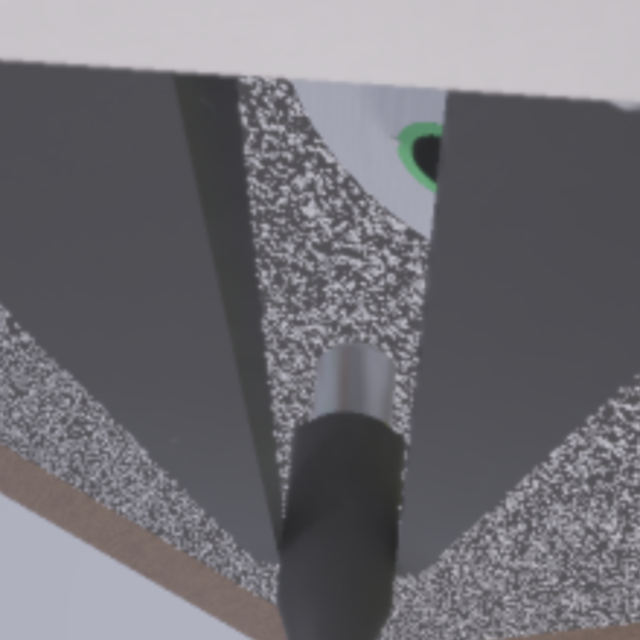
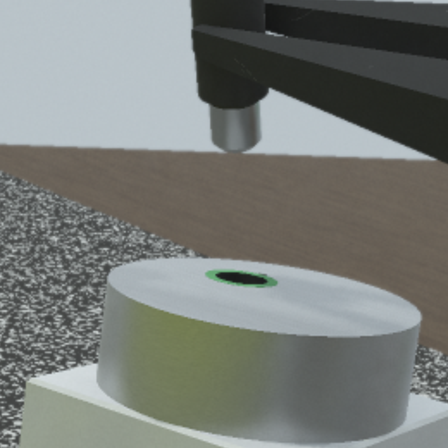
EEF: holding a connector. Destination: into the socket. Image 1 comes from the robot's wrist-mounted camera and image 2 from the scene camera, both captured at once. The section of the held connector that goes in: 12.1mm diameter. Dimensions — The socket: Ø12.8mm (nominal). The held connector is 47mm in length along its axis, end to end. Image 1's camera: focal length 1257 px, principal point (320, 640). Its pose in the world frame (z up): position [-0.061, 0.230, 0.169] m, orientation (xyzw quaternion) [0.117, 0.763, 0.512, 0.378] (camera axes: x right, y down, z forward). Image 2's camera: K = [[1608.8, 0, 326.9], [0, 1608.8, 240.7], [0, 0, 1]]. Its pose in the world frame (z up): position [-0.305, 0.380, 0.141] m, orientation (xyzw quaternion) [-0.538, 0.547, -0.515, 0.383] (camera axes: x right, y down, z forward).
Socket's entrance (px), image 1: (448, 165)
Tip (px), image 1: (357, 355)
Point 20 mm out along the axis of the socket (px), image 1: (390, 271)
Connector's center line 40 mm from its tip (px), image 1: (333, 607)
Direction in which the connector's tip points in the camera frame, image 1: [0.10, -0.96, 0.25]
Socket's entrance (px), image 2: (241, 278)
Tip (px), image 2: (237, 145)
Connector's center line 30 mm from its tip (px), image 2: (229, 28)
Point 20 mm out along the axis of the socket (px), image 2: (252, 197)
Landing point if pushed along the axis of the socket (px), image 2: (220, 273)
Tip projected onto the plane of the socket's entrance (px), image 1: (449, 188)
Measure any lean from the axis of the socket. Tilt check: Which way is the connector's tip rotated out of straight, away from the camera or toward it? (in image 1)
The tip is rotated 7° away from the camera.
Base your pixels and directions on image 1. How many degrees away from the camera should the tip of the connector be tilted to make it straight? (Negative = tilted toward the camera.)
-7°
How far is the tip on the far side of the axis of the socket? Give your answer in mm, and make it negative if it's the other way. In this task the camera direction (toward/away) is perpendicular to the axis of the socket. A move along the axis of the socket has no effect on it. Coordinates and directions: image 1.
5.5
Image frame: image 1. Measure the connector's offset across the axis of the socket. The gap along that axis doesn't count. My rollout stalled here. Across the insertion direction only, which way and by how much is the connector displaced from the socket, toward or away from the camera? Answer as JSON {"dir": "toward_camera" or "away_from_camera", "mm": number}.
{"dir": "away_from_camera", "mm": 5.5}
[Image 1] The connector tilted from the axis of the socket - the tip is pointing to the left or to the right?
Left
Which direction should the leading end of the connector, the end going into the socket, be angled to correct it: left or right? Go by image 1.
right
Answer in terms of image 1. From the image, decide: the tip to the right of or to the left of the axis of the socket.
Right
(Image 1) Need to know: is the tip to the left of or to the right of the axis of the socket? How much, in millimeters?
Right, 1.8 mm
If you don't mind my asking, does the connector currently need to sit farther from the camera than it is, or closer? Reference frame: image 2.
closer
